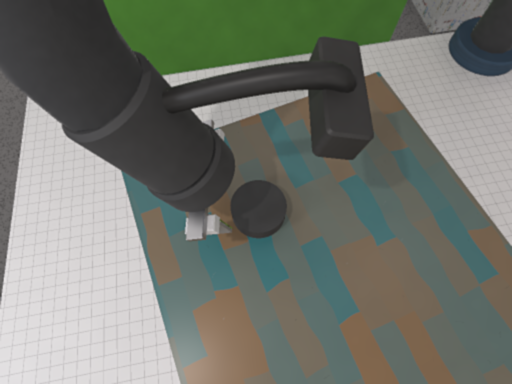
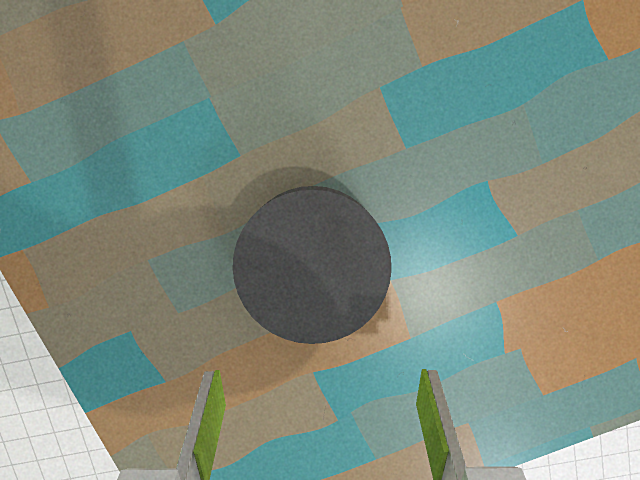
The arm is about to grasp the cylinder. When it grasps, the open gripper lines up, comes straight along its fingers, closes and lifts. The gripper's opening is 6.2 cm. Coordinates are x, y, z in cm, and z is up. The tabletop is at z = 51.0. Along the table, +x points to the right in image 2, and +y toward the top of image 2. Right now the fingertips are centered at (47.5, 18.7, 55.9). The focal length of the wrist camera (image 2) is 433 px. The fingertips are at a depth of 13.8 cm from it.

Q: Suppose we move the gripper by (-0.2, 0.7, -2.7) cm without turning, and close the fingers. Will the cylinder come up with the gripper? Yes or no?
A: No

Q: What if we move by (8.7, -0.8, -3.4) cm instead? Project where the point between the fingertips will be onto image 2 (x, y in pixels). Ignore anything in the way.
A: (539, 360)

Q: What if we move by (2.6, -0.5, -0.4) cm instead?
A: (399, 394)

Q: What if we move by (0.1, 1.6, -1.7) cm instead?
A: (322, 319)

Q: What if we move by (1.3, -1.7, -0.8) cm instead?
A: (358, 420)

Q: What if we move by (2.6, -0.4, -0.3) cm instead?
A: (400, 394)

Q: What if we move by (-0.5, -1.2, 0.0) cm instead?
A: (305, 420)
